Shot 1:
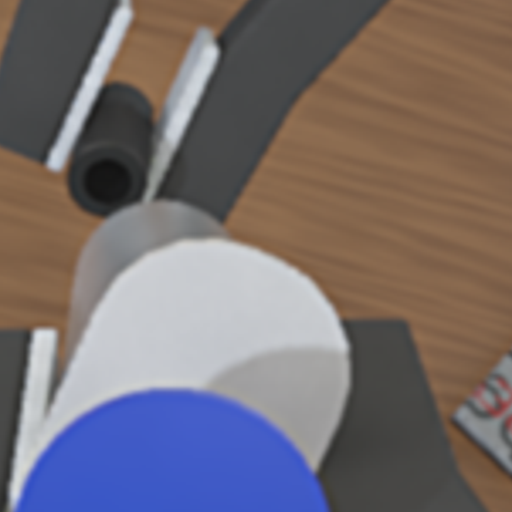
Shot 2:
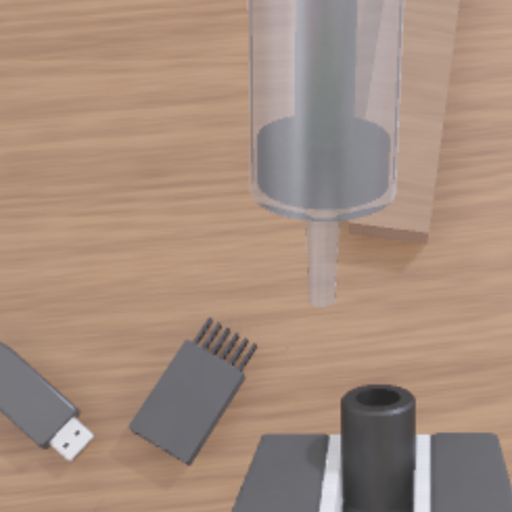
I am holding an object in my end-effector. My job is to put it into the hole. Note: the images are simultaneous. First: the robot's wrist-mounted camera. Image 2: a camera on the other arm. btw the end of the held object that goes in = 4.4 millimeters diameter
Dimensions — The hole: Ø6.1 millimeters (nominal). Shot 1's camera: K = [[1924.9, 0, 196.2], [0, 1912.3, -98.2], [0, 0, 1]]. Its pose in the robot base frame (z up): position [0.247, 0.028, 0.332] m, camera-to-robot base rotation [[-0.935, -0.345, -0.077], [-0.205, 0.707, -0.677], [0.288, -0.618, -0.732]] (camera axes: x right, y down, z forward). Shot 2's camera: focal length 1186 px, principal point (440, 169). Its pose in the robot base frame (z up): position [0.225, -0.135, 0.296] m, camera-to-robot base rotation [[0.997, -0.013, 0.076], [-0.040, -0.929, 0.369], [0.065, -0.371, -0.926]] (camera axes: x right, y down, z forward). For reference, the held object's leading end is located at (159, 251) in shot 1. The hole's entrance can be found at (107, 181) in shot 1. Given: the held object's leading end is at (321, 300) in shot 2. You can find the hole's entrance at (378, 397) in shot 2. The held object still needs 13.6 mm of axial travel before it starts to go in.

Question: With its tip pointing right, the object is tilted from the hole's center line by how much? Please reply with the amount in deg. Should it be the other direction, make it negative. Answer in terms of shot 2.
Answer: -2

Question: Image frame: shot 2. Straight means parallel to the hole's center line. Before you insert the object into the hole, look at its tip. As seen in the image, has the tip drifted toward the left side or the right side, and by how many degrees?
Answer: The left side, 2 degrees

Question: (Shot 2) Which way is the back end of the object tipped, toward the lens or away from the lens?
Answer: Toward the lens

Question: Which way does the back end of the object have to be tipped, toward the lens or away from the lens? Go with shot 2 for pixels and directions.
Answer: Away from the lens
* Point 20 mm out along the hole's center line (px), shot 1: (97, 250)
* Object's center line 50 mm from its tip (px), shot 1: (164, 378)
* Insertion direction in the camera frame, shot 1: [0.01, -0.24, 0.97]
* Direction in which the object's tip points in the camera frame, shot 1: [-0.03, -0.04, 1.00]
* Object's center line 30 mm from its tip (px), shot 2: (325, 84)
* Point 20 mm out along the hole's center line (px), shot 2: (376, 253)
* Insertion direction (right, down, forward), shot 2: [0.00, 0.98, 0.21]
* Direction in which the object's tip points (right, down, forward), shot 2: [-0.05, 0.92, 0.40]
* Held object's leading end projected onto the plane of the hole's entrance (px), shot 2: (323, 397)
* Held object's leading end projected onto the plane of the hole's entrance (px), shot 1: (162, 204)

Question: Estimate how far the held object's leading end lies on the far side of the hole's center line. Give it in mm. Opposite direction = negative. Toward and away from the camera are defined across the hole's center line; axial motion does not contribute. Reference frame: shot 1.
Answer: +2.3

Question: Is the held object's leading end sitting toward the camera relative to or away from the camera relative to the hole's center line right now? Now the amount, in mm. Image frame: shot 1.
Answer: Away, 2.3 mm
